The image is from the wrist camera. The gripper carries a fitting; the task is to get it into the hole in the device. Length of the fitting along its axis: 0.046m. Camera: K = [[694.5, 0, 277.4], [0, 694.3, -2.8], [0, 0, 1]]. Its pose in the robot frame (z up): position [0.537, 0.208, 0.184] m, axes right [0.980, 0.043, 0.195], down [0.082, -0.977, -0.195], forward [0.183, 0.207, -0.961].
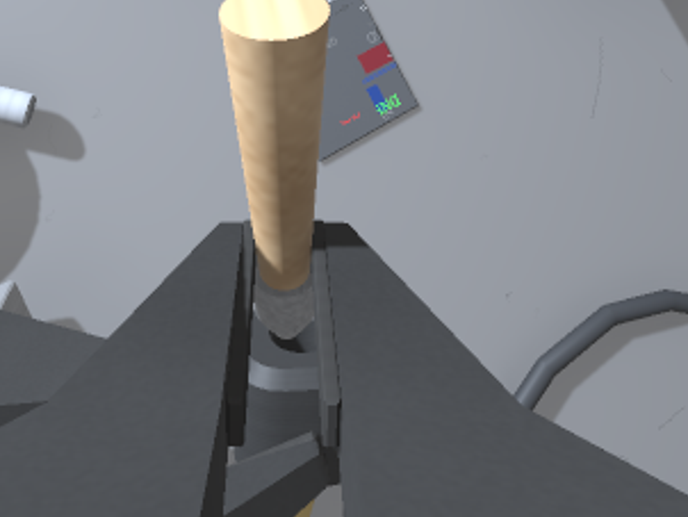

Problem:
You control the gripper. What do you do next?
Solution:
Swing the fitting's tail end 22° to the far side, pivoting on its tip. Shift the fitting 1.9 mm right and 10.0 mm to the far side. Then slide it straight in.
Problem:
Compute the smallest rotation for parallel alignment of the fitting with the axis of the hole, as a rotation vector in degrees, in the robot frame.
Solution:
[-21, 0, -6]
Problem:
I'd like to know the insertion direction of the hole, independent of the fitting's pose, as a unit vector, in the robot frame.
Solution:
[0.10, -0.94, -0.32]
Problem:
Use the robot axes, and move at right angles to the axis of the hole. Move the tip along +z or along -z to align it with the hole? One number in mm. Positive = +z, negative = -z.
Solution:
-8.8
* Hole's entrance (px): [300, 332]
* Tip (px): [286, 326]
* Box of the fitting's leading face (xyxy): [273, 315, 300, 339]
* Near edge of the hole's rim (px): [301, 351]
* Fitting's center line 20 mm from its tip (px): [282, 213]
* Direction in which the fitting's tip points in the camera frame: [0.03, 0.87, 0.49]
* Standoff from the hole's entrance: 7.3 mm
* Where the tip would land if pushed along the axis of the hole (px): [286, 379]
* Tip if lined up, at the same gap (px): [301, 284]
